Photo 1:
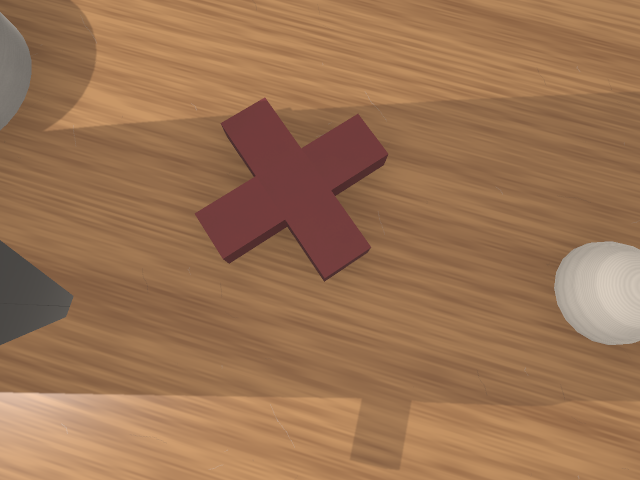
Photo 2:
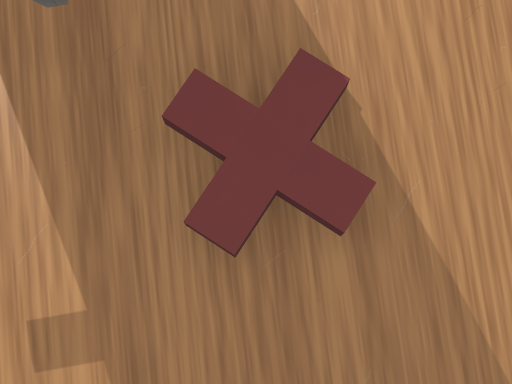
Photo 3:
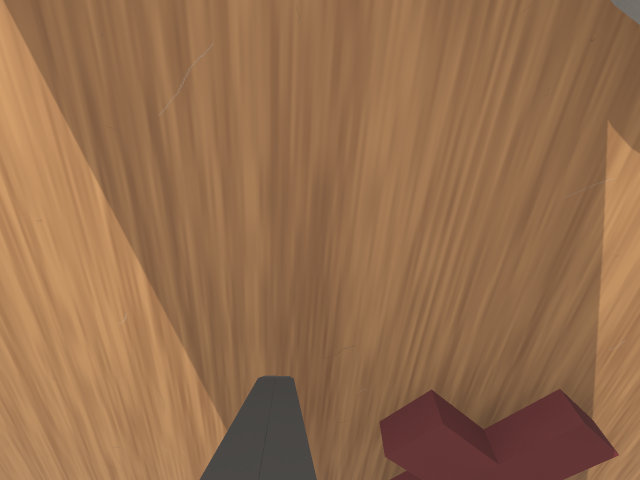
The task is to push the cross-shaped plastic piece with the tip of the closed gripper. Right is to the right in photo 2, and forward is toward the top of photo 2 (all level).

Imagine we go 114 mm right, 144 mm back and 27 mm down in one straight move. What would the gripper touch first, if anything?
The cross-shaped plastic piece
